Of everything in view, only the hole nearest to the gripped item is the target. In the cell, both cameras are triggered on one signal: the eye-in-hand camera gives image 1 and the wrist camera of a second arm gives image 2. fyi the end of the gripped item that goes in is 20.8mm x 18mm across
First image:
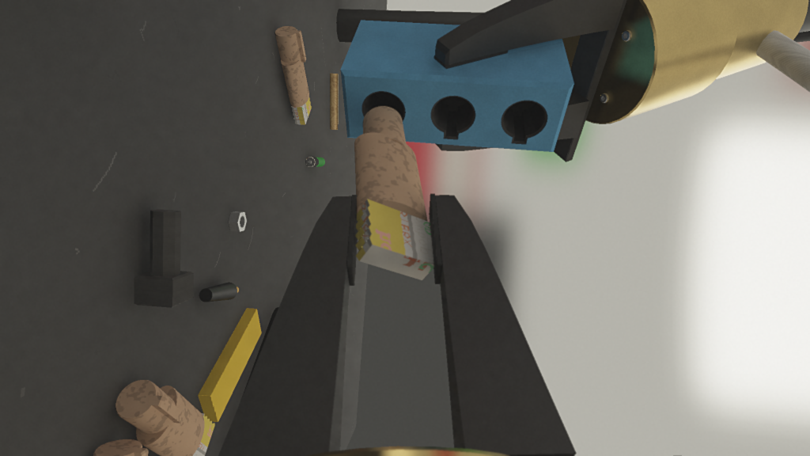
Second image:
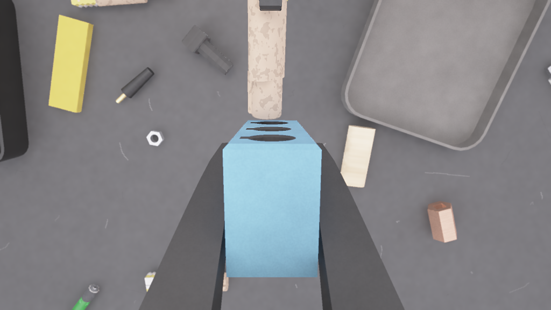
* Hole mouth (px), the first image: (383, 111)
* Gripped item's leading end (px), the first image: (382, 122)
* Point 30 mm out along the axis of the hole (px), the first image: (373, 151)
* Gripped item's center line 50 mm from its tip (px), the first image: (390, 196)
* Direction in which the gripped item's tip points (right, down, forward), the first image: [-0.09, -0.72, 0.69]
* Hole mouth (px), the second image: (271, 122)
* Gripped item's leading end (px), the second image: (266, 115)
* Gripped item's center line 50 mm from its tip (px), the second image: (267, 25)
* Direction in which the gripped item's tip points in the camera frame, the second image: [-0.02, 0.92, 0.40]
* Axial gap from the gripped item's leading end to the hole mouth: 5 mm
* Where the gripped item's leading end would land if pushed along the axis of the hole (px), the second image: (266, 122)
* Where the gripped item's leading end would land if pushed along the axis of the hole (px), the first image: (383, 117)

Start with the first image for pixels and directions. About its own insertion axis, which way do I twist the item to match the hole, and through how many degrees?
Counterclockwise, through 31 degrees.

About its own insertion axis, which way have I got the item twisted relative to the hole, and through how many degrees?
Clockwise, through 31 degrees.

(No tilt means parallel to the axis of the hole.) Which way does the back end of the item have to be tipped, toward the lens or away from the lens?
Away from the lens

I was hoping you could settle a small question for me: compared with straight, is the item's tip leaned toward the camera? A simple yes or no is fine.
No

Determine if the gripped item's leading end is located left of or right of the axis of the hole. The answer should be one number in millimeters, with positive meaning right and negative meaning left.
1

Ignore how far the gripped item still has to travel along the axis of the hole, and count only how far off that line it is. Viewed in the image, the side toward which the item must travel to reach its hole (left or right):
Left

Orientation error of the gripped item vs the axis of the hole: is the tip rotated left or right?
Left

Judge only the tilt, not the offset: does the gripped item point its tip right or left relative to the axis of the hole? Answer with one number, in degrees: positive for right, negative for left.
-11

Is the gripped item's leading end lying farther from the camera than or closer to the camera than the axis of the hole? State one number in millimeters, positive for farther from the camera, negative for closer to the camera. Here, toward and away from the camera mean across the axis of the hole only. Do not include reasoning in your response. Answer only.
3

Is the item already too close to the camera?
No
